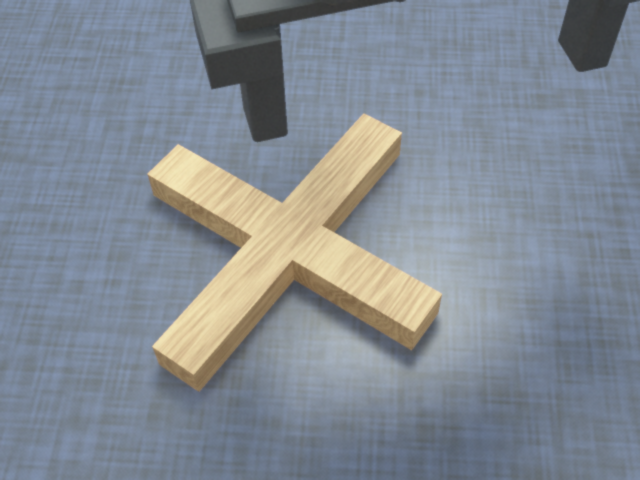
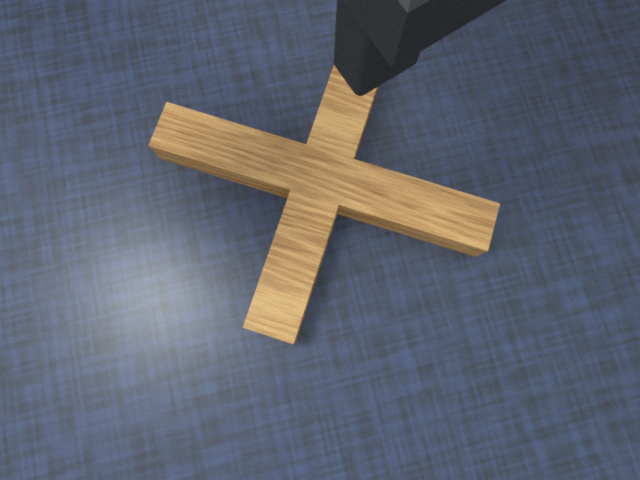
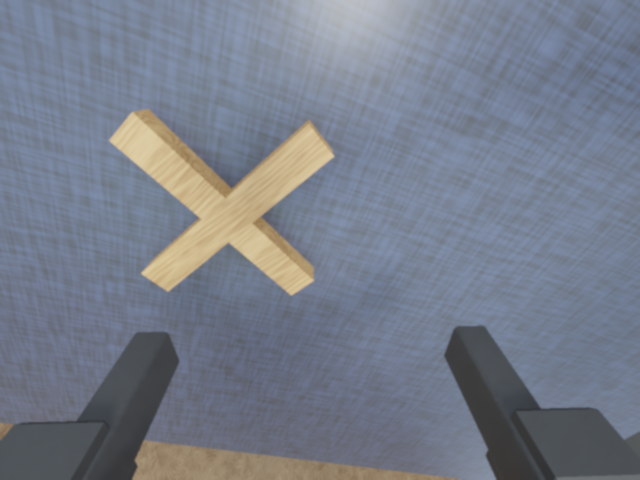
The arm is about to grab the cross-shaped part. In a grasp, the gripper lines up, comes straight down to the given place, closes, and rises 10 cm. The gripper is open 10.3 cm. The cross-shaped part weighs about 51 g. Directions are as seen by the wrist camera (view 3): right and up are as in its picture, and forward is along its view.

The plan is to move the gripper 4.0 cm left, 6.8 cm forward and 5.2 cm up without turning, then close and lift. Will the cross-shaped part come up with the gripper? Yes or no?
Yes
